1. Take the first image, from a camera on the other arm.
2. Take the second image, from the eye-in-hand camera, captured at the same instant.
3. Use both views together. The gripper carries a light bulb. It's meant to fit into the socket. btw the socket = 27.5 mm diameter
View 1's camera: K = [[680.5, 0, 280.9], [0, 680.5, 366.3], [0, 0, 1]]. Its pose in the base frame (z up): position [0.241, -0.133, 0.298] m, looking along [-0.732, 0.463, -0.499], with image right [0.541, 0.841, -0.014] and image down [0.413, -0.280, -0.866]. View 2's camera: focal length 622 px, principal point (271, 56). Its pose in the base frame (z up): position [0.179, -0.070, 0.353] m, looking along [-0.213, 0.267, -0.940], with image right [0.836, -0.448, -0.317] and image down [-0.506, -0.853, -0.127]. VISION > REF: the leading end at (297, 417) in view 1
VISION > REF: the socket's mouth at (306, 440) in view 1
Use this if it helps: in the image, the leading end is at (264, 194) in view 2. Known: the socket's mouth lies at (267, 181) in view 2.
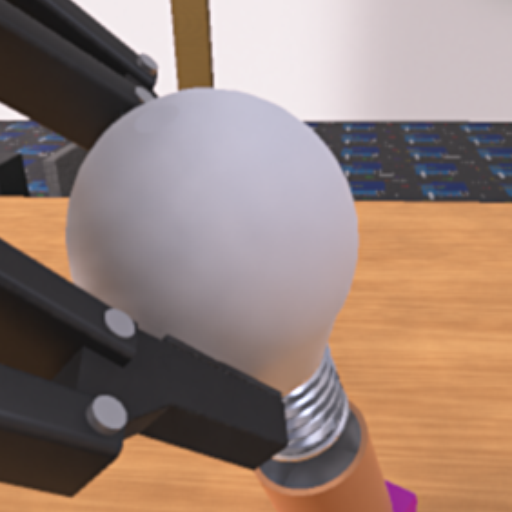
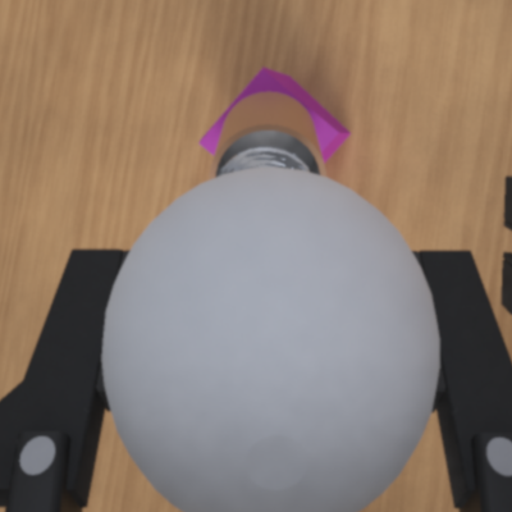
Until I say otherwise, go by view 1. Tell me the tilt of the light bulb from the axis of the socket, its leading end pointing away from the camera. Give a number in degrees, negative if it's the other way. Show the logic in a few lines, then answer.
Leading end at (297, 417)
50 mm back along its center line: (227, 268)
If it were straight, that would be at (228, 263)
The difference has a component of 4.3 px closer to the camera
At about 3.35 px/mm, that's 4.3 / 3.35 = 1.3 mm
Its back end leans asin(1.3 / 50) = 1° that way, so its leading end points farther from the camera
=> 1

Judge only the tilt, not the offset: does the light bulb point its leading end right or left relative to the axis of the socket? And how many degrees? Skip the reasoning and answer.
1 deg right
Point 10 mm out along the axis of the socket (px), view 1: (296, 417)
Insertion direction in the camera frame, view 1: [0.27, 0.62, 0.73]
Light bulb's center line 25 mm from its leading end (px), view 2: (266, 240)
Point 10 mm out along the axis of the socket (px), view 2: (267, 196)
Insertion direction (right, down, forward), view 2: [0.00, -0.15, 0.99]
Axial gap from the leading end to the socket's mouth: 9.3 mm
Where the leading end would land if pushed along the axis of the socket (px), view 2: (265, 181)
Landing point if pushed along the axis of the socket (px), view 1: (306, 438)

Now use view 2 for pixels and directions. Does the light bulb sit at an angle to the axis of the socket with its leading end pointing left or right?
Left
